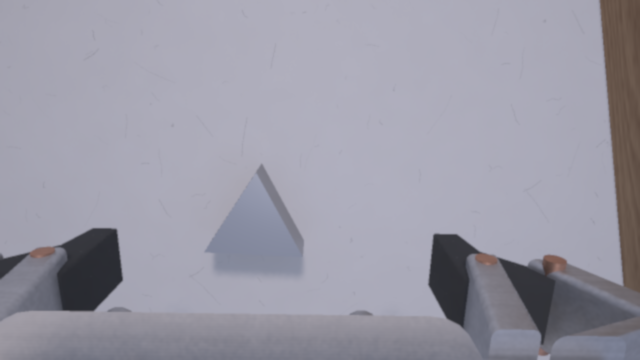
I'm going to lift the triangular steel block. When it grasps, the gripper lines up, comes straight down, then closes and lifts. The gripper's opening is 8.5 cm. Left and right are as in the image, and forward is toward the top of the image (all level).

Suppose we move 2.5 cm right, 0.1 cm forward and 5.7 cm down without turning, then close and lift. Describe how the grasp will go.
A finger hits the triangular steel block on the way in.
